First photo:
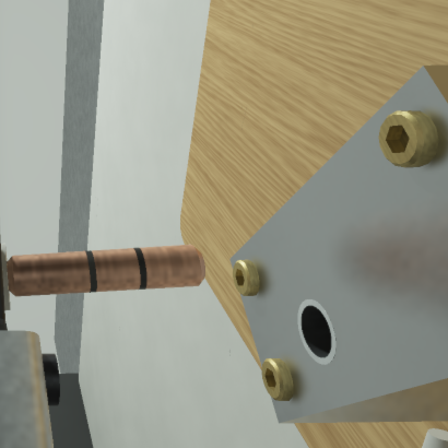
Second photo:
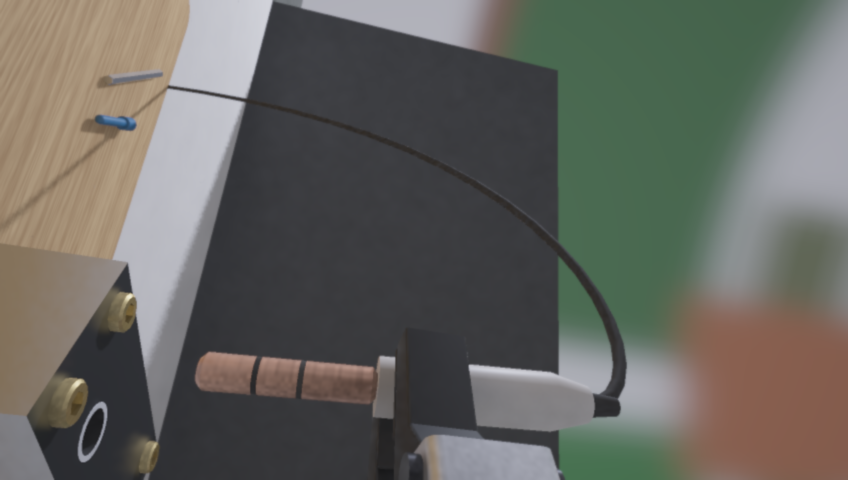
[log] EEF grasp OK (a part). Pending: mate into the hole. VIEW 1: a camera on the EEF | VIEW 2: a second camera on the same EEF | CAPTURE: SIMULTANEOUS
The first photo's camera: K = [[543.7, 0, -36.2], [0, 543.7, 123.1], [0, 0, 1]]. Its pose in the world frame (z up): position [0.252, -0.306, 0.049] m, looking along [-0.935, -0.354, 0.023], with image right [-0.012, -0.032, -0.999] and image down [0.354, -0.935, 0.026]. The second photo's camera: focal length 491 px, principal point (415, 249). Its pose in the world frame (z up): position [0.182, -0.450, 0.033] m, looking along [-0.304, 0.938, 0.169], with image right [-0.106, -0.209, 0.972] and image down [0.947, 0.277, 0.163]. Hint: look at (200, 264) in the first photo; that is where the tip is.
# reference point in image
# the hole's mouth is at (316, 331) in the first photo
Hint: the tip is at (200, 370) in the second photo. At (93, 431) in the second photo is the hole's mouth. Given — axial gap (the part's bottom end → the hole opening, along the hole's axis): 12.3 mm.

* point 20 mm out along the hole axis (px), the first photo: (171, 333)
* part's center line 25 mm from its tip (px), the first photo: (39, 274)
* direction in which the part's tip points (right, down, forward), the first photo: [0.99, -0.08, -0.07]
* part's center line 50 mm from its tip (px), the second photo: (486, 395)
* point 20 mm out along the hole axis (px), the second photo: (230, 444)
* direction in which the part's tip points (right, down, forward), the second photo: [-0.99, -0.12, -0.11]
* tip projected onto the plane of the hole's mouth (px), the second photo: (122, 361)
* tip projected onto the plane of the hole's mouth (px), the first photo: (280, 263)
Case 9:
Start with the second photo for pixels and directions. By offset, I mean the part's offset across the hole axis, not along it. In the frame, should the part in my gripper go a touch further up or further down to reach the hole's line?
down
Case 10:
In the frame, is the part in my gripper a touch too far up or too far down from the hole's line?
up
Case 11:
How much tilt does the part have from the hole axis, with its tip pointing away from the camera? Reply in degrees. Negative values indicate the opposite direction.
3.9
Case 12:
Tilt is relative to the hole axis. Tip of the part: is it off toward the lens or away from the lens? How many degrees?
Away from the lens, 3.9°
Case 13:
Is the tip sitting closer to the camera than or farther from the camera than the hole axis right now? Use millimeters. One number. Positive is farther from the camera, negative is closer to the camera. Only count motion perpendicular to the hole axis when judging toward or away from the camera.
3.4
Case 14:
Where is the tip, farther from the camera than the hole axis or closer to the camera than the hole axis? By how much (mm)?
farther, 3.4 mm
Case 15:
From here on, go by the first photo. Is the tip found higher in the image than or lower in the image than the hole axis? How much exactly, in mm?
higher, 9.6 mm
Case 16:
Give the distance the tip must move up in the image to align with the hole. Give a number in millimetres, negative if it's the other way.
-9.6
